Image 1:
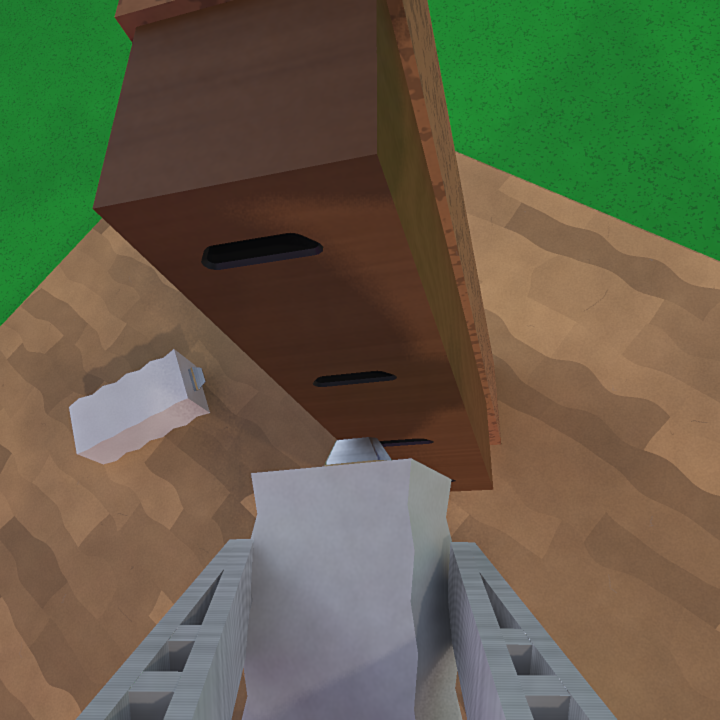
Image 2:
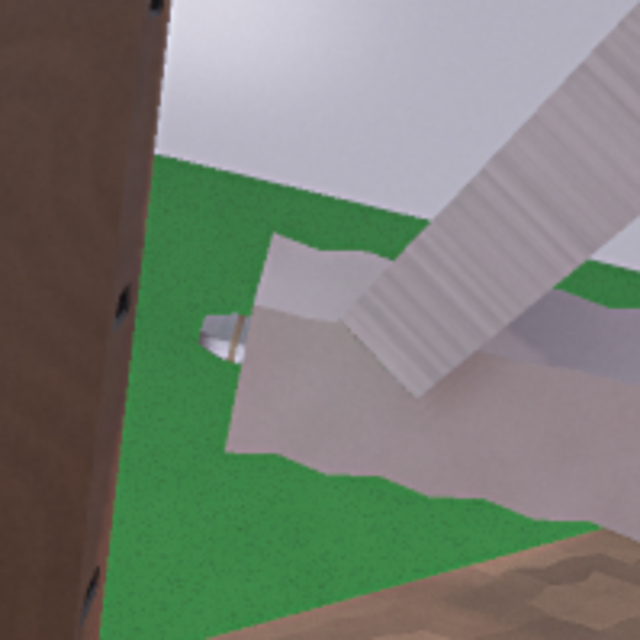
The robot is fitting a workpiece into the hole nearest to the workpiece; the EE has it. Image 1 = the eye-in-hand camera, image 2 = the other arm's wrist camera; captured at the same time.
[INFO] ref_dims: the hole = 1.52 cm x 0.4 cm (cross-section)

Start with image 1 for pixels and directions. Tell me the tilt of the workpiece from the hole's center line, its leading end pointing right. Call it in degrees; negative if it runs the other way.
-1

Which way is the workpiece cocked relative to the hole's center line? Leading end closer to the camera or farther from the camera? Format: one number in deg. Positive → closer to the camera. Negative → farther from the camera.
4

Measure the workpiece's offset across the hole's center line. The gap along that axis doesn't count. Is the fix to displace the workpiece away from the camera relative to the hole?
No

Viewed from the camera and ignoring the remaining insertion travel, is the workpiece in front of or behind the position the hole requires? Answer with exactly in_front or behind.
behind

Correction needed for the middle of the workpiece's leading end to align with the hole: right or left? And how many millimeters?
0.5 mm left

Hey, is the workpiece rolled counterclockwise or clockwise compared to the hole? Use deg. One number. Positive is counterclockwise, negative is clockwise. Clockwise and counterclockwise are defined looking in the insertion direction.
9

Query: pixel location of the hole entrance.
[352, 378]

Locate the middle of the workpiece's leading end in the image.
[354, 439]

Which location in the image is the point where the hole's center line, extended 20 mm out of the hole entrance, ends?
[351, 485]

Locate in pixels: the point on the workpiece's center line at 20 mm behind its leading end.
[354, 554]

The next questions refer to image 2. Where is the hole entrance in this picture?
[123, 305]

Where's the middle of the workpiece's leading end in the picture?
[202, 328]

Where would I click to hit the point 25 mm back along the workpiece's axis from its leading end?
[382, 365]

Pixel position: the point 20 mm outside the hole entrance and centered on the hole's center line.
[266, 325]

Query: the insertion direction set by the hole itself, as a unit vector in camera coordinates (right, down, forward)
[-0.98, -0.13, 0.15]

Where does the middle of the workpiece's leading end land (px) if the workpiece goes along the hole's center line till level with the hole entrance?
[121, 317]

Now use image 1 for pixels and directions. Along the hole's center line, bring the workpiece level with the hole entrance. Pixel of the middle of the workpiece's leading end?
[355, 382]
